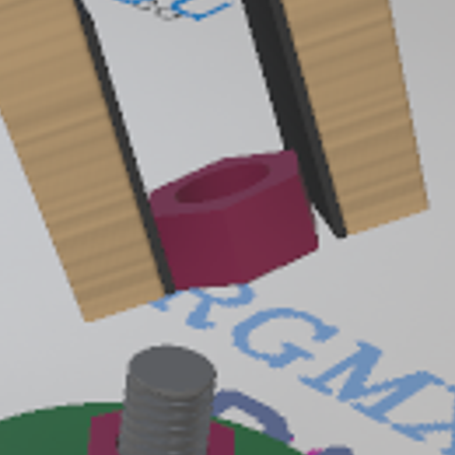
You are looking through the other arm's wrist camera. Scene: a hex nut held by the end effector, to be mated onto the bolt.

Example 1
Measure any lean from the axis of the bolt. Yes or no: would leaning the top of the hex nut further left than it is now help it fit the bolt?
no
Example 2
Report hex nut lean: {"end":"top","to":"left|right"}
{"end":"top","to":"left"}
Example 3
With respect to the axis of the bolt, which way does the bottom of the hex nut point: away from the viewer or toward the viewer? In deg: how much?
11° toward
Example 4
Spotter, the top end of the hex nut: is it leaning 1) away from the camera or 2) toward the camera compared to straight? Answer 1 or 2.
1
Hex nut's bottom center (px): [244, 257]
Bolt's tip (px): [172, 368]
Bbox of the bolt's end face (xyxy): [129, 344, 216, 392]
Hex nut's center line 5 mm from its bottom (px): [228, 203]
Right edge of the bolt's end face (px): [216, 373]
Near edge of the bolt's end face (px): [169, 392]
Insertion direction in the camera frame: [-0.05, 0.79, 0.61]
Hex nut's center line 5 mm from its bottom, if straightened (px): [252, 206]
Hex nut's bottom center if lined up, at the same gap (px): [187, 256]
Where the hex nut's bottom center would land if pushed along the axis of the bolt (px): [227, 369]
